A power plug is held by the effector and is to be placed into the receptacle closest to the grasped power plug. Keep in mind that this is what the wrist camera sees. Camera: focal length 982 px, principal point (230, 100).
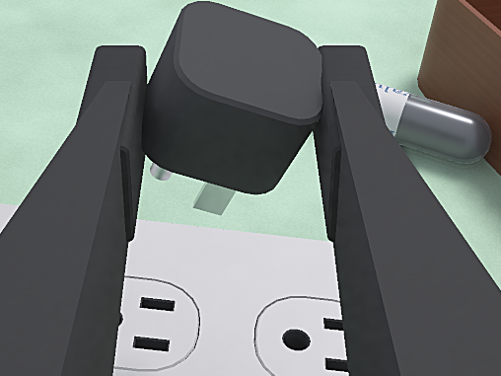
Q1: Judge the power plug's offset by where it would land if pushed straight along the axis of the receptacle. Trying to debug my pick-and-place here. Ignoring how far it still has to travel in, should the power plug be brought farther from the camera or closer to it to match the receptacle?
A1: Farther
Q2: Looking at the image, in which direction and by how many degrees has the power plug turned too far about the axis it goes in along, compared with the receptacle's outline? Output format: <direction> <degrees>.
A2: counterclockwise 3
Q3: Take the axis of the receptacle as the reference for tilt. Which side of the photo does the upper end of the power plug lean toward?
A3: The right.
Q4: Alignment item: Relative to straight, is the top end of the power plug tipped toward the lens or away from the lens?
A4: The top end is tipped 10° toward the lens.
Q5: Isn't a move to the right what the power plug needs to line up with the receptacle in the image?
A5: No
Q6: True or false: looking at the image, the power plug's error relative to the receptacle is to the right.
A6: True
